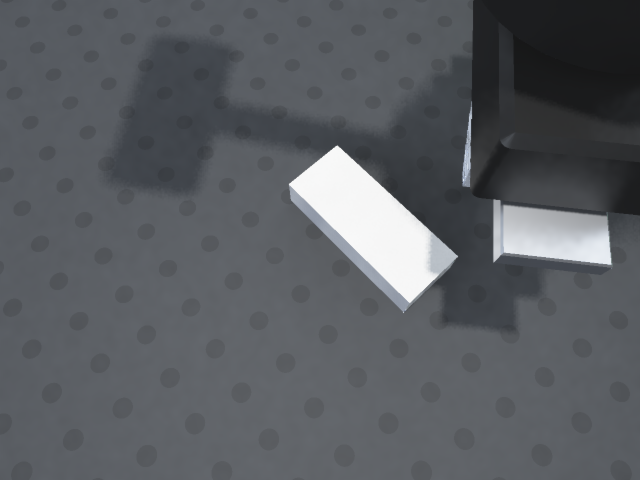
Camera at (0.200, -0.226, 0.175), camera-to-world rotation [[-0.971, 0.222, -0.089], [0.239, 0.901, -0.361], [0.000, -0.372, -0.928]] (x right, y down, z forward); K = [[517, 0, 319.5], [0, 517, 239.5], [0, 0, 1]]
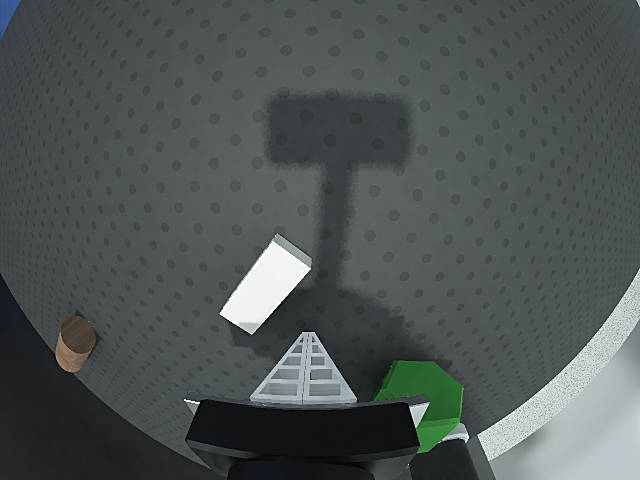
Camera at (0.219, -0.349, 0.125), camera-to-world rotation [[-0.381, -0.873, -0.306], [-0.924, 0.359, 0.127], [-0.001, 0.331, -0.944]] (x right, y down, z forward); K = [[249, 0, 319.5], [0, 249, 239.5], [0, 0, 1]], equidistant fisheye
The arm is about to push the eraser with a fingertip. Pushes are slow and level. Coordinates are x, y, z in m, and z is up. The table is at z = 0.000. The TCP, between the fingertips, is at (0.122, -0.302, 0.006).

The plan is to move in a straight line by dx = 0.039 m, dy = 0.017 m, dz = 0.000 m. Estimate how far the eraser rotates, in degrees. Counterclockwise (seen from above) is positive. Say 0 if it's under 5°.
-30

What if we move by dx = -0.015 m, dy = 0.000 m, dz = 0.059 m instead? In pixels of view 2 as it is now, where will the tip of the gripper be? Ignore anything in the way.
(316, 431)
